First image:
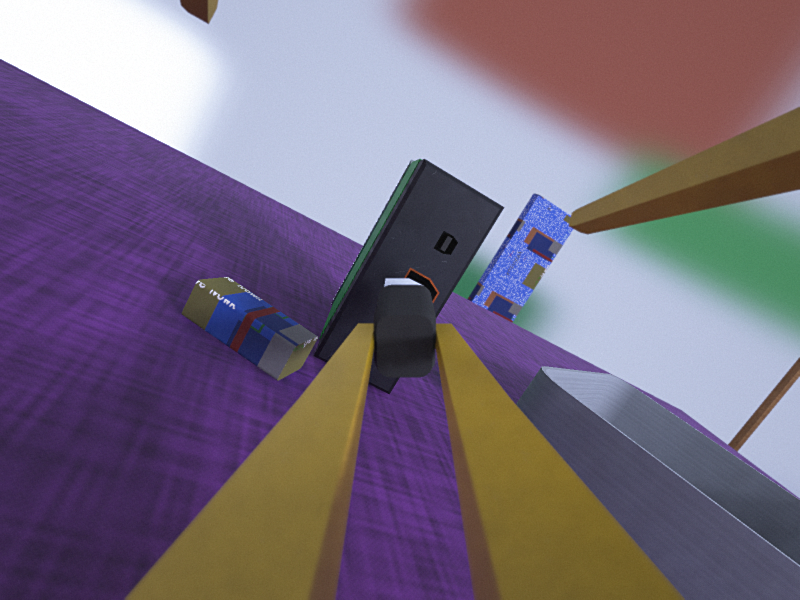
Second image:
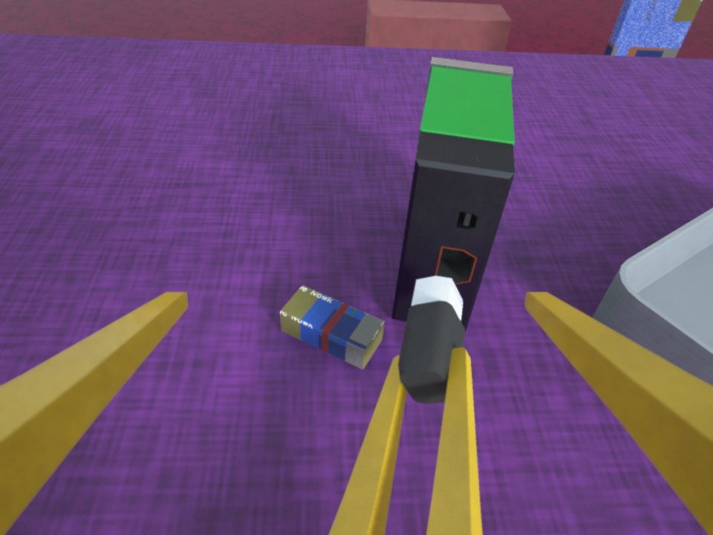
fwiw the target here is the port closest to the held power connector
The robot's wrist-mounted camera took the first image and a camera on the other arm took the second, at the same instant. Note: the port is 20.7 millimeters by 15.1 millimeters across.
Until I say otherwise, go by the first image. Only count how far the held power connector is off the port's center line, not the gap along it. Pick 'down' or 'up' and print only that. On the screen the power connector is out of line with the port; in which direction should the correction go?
down
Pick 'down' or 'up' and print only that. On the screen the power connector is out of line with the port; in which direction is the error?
up
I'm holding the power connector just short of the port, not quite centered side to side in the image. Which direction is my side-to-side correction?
Rightward.
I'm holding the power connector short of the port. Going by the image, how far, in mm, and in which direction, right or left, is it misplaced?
4.7 mm, left
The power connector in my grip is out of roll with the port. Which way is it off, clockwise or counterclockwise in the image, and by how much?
Counterclockwise, by 30°.
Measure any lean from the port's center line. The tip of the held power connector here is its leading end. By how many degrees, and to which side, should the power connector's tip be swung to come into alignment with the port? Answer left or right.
2 degrees, left
